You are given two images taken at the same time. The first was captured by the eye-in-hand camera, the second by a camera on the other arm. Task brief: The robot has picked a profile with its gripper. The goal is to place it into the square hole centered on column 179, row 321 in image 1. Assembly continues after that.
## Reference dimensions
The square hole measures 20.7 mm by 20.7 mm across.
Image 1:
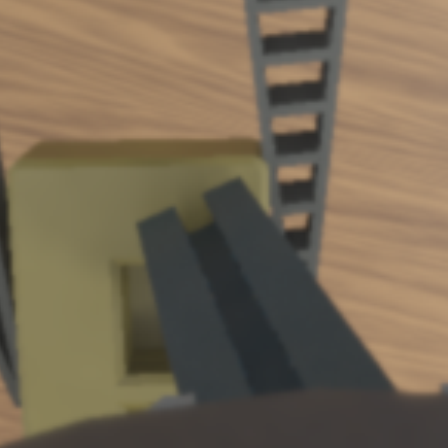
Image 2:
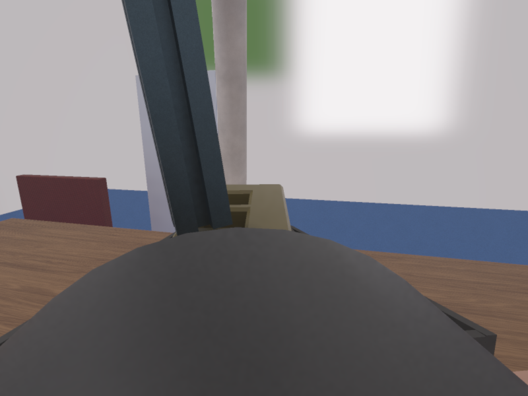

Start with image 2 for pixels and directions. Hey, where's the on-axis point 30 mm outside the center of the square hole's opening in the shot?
[218, 147]
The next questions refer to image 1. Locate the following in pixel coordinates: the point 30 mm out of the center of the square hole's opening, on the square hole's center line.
[171, 365]
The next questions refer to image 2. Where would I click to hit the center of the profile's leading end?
[200, 222]
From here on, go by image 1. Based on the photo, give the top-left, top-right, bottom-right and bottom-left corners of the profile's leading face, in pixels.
[135, 222], [239, 176], [284, 275], [183, 322]
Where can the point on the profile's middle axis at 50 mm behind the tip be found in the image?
[243, 317]
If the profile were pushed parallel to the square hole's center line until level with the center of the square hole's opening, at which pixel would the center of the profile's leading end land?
[211, 246]
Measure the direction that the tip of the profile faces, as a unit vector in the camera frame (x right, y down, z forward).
[-0.23, -0.22, 0.95]
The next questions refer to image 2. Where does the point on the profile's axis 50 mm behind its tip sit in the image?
[174, 87]
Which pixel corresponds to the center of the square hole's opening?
[221, 216]
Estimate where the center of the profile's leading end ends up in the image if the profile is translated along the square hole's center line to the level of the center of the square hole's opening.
[201, 229]
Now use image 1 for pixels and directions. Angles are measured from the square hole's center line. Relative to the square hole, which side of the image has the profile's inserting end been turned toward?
Left
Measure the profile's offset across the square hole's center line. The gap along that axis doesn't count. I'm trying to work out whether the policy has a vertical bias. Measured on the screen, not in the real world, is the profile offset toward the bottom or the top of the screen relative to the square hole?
Top
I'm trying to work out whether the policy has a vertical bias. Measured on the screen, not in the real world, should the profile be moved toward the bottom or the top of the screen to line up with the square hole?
Bottom
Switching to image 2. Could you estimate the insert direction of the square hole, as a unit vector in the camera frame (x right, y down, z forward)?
[0.01, 0.95, 0.31]
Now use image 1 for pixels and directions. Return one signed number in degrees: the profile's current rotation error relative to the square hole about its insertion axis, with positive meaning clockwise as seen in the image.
-22.6
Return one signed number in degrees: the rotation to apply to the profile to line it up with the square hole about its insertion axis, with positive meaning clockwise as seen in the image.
22.6
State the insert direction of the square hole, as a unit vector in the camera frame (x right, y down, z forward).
[-0.12, -0.21, 0.97]
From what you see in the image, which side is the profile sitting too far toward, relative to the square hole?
The right
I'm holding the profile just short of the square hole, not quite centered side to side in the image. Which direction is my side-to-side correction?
Leftward.
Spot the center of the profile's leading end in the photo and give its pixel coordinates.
[211, 249]
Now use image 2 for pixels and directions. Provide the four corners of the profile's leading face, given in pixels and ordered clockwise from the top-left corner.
[171, 221], [219, 209], [232, 224], [178, 238]
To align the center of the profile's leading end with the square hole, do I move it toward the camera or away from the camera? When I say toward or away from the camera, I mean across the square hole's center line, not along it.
away
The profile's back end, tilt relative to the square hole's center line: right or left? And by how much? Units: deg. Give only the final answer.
left, 6.4 deg
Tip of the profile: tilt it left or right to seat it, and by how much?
Left by 6.4°
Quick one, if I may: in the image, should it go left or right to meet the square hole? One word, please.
right
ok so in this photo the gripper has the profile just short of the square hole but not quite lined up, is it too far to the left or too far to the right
too far to the left
